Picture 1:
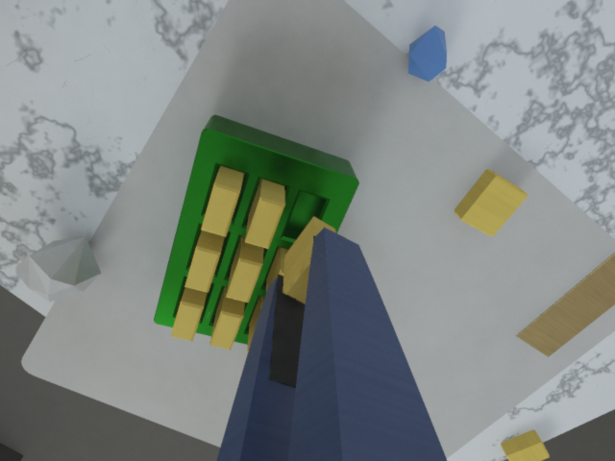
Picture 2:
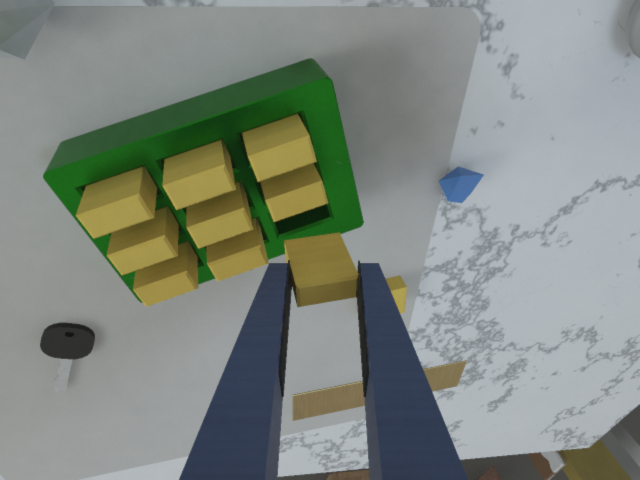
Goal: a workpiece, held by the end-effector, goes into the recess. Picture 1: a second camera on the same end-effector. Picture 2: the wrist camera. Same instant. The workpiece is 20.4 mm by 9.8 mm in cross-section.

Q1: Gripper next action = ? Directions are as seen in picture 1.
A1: Swing the workpiece's rear end 2 degrees right, pivoting on its leading end. Turn it 13 degrees counterclockwise, as seen from its rear end. Shift the workpiece 1 mm left. Then push it straight in.
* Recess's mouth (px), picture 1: (304, 219)
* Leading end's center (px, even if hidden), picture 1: (309, 241)
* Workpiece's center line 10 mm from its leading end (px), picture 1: (310, 254)
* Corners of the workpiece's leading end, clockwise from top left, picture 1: (314, 218), (331, 228), (305, 263), (288, 253)
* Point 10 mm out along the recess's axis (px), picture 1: (306, 230)
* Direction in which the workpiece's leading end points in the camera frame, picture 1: [-0.02, -0.47, 0.88]
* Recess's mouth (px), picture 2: (301, 216)
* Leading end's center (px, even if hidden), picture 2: (312, 245)
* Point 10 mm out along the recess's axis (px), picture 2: (307, 230)
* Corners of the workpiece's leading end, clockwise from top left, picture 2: (286, 240), (336, 233), (336, 250), (287, 258)
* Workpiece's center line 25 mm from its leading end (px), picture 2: (327, 290)
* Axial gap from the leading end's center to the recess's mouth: 18 mm
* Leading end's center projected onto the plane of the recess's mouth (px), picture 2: (301, 218)
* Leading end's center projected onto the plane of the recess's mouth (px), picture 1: (306, 220)
